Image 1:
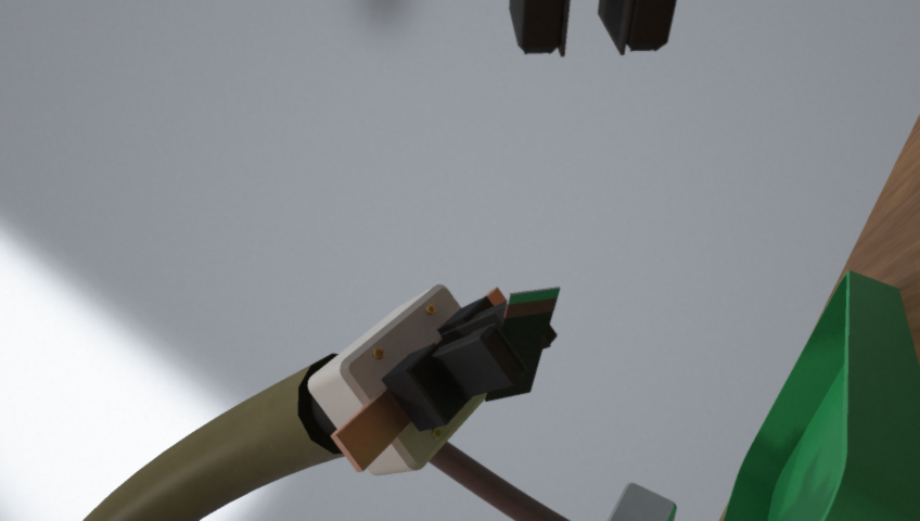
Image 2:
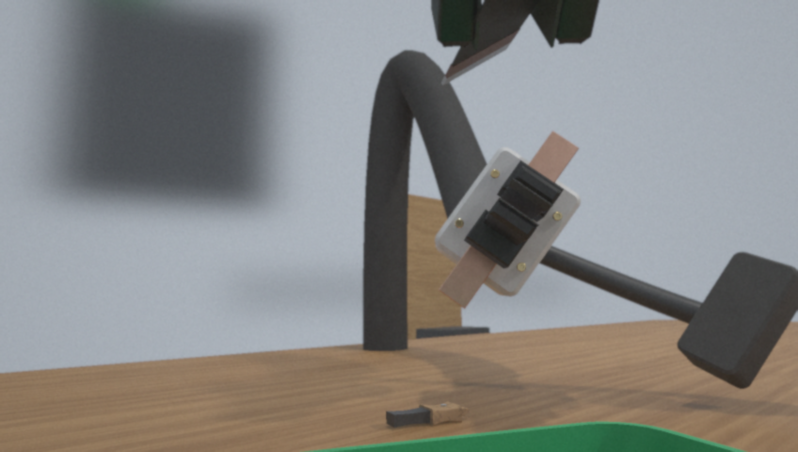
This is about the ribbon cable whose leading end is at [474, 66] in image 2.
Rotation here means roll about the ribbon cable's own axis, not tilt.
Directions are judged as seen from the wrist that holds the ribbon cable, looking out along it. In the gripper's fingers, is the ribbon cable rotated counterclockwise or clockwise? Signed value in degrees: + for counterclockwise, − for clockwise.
31
